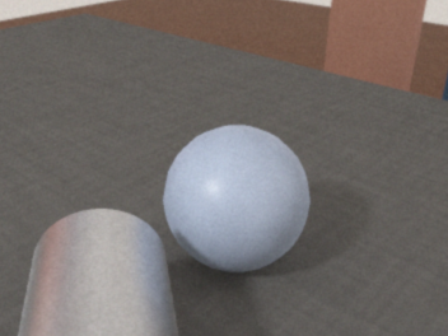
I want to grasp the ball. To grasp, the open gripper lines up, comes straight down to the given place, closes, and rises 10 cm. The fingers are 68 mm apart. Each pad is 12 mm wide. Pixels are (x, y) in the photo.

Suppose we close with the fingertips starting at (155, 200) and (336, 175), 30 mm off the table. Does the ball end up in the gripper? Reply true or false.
true
